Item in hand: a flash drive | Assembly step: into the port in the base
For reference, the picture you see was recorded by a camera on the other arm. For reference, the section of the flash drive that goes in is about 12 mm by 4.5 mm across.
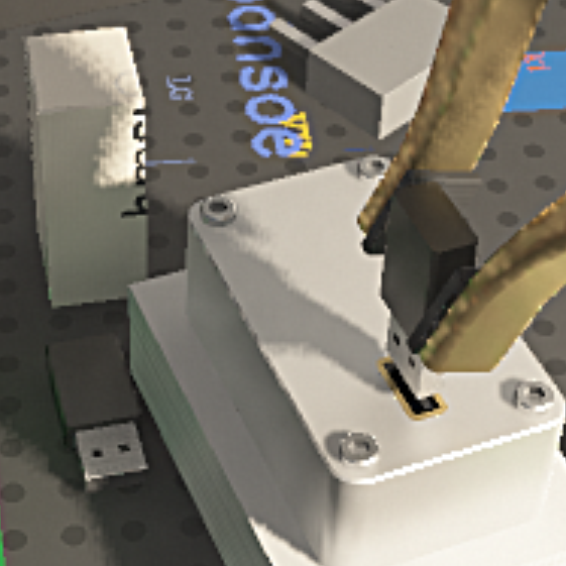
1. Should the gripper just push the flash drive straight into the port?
Yes. It's lined up and straight, so slide it straight in.

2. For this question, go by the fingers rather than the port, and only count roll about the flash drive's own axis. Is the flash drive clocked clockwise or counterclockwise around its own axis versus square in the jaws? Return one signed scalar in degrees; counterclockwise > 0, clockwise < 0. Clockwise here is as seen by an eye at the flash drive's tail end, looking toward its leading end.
4

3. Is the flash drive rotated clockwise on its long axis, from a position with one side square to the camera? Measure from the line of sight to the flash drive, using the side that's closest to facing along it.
no
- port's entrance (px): (411, 385)
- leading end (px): (413, 370)
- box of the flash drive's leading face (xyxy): [384, 342, 442, 400]
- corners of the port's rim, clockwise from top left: (381, 363), (407, 356), (441, 408), (414, 416)
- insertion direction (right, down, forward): [-0.01, 0.71, 0.70]
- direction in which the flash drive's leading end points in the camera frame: [-0.01, 0.71, 0.71]
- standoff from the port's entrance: 3.6 mm
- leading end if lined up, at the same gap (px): (413, 371)
